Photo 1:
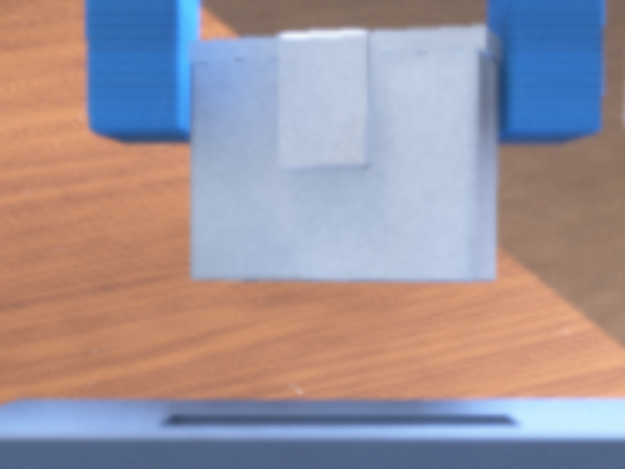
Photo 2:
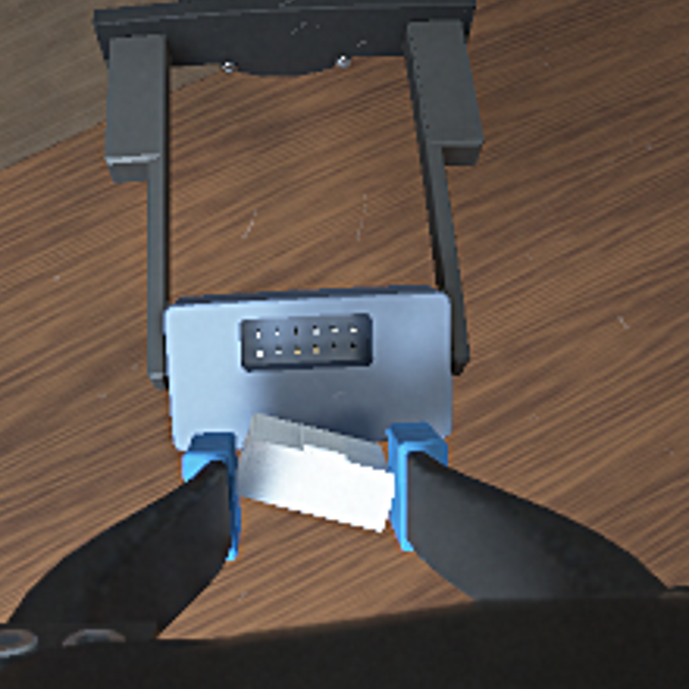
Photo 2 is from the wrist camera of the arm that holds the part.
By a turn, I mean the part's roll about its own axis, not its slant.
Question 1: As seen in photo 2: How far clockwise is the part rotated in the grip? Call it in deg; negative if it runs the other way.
18
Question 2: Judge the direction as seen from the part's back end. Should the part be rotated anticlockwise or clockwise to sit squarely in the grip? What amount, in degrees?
Anticlockwise, 18°
